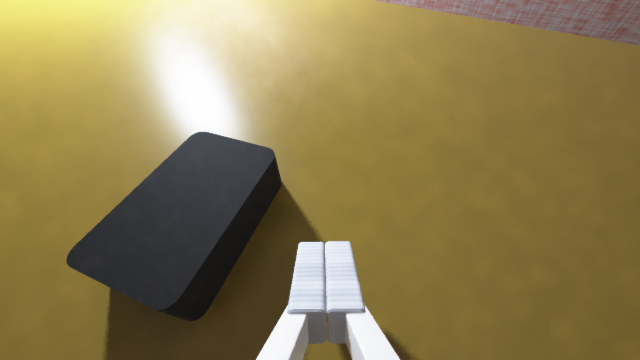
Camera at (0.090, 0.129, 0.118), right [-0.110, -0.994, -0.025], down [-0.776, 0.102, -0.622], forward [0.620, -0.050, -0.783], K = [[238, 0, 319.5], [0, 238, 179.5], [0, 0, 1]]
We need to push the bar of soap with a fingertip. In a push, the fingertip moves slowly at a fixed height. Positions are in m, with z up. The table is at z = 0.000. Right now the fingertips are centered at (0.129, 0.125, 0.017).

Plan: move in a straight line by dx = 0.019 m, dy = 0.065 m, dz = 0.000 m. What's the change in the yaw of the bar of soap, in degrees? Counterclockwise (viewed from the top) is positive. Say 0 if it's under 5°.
-30

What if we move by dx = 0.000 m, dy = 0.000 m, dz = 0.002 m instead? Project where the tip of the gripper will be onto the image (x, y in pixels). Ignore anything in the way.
(324, 252)

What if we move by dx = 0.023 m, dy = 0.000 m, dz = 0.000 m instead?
(319, 208)

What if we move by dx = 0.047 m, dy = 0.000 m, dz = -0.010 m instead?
(315, 183)

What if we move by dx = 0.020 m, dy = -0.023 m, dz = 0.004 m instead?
(367, 205)
